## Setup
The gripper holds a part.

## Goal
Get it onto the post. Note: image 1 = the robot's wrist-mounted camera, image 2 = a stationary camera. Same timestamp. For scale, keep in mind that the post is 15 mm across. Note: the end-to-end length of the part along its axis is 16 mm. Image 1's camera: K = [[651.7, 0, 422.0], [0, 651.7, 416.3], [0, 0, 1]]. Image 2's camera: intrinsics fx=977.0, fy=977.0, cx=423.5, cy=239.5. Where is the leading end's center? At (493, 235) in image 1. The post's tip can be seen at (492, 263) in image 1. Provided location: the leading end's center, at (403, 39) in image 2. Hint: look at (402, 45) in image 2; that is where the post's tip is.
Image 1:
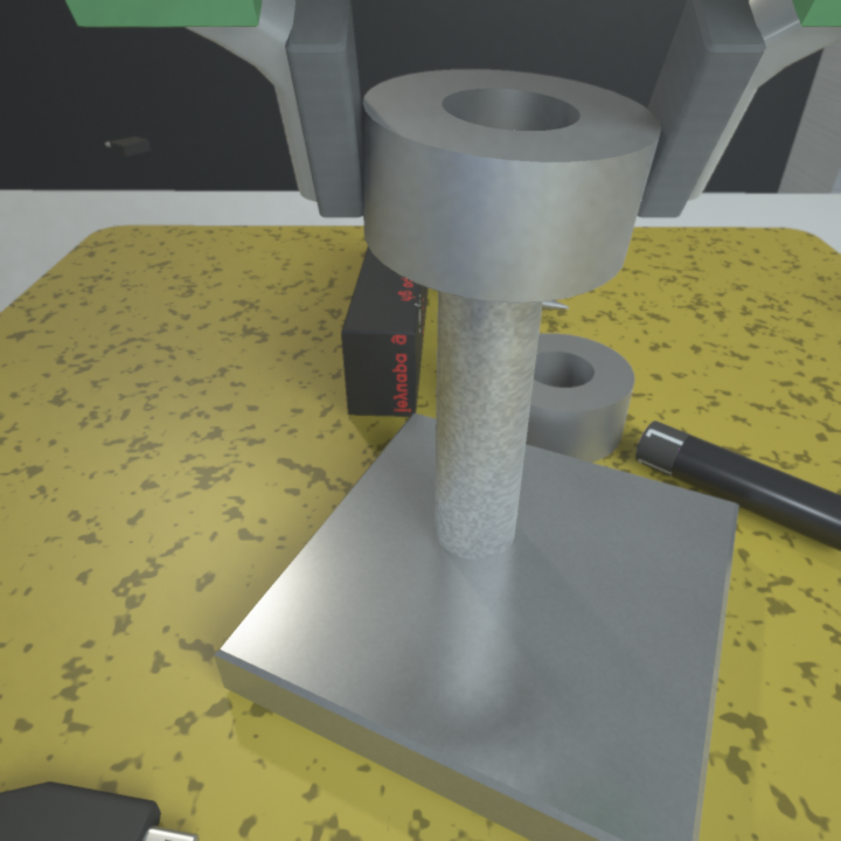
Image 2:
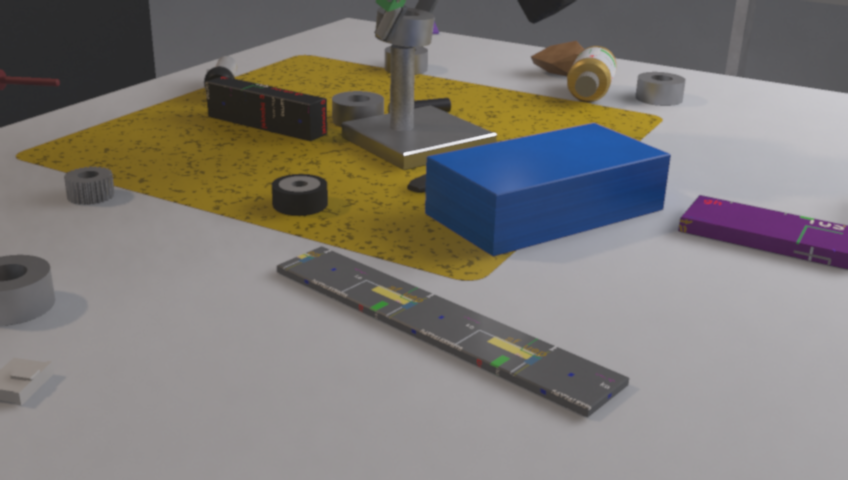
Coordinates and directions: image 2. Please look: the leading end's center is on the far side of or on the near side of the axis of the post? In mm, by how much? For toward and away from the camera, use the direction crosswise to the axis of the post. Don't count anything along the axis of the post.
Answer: 0.2 mm to the near side
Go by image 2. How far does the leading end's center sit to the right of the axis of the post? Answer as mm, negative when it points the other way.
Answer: 0.1
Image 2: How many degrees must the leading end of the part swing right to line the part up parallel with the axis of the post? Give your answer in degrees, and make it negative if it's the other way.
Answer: 6
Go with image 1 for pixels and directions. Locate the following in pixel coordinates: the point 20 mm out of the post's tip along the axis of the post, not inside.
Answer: (502, 107)
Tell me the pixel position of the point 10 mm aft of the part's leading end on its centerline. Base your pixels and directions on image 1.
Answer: (503, 160)
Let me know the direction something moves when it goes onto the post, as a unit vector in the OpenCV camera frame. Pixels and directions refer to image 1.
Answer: [0.00, 0.80, 0.59]
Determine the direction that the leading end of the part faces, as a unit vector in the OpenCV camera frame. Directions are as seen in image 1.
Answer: [-0.05, 0.75, 0.66]
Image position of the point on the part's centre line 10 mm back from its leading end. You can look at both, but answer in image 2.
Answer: (404, 23)
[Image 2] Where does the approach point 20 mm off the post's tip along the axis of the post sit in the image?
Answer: (403, 13)
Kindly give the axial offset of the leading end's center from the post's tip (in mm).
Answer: 4.1
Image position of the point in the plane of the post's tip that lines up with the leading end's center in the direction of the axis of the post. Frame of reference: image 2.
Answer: (402, 46)
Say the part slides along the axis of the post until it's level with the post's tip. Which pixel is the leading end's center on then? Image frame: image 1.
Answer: (491, 264)
